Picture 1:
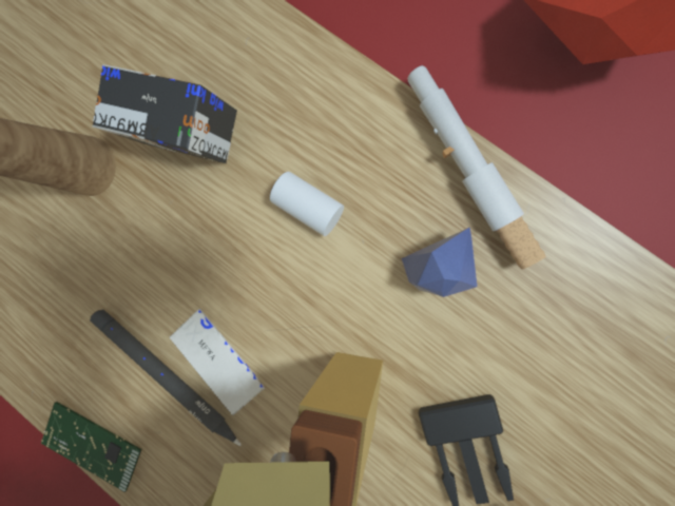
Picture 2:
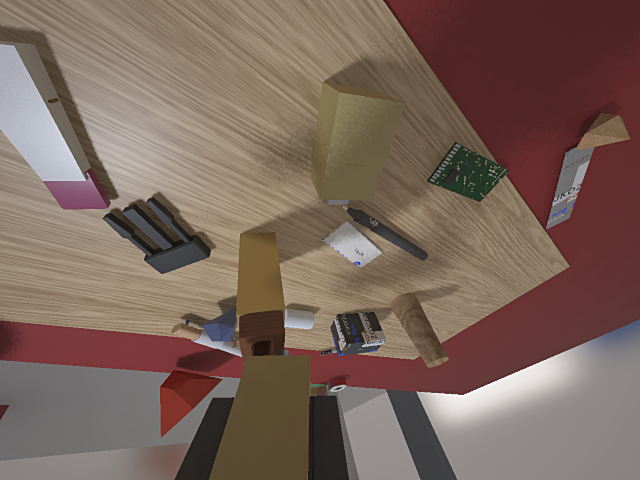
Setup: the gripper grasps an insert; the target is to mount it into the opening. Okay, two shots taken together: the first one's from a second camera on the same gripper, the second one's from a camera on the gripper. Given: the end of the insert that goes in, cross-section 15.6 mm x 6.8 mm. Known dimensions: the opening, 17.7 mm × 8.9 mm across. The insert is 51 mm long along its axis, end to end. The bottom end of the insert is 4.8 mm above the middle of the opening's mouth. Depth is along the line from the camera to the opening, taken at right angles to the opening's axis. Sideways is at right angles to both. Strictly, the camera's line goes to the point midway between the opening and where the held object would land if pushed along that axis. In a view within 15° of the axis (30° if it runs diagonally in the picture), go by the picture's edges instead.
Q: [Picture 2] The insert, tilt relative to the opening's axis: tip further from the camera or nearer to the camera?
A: further

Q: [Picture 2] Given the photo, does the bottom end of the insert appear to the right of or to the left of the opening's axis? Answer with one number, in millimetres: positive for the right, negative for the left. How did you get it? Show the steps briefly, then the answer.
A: Tip at (283, 361), opening at (263, 350)
Gap along the axis ≈ 4.8 mm
Pushed straight in, it lands at (282, 350)
Its miss has a component of 19.2 px to the right
Scale that way ≈ 2.26 px/mm
Offset = 19.2 / 2.26 = 8.5 mm
Answer: 8.5

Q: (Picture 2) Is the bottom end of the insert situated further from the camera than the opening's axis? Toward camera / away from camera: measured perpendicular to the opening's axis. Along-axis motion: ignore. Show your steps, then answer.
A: Picture 2: tip at (283, 361), opening at (263, 350)
Picture 1: tip at (284, 471), opening at (318, 479)
Let g be the gap along the axis, d the offset away from picture 2's camera, and s the offset to the right in picture 2
s ≈ 8.5 mm
In picture 2 it looks 5.6 mm out along the axis: 0.91 g + 0.41 d - 0.02 s = 5.6
In picture 1 it looks 2.0 mm out along the axis: 0.59 g - 0.78 d + 0.23 s = 2.0
Solving: g = 4.7 mm, d = 3.5 mm
Answer: yes

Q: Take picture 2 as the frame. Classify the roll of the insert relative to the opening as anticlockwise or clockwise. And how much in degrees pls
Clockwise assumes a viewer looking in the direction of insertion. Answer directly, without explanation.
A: anticlockwise, 5 degrees

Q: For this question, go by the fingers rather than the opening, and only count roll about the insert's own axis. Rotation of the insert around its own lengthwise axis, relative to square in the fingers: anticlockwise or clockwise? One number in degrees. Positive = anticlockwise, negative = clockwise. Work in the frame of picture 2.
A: 0

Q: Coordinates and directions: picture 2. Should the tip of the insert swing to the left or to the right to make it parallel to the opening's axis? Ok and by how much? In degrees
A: left, 13 degrees

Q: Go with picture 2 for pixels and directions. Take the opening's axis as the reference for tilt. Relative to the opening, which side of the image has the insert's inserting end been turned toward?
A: Right
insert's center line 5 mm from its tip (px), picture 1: (282, 488)
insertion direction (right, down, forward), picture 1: [0.18, -0.07, 0.98]
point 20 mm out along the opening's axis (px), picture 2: (265, 402)
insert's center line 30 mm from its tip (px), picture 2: (272, 440)
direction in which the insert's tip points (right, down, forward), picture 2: [-0.02, -0.39, 0.92]
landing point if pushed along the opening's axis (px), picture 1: (290, 461)

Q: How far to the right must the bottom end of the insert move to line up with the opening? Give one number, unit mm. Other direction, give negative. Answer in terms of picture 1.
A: 9.2

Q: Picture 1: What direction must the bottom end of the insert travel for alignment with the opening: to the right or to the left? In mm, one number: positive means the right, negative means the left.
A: 9.2
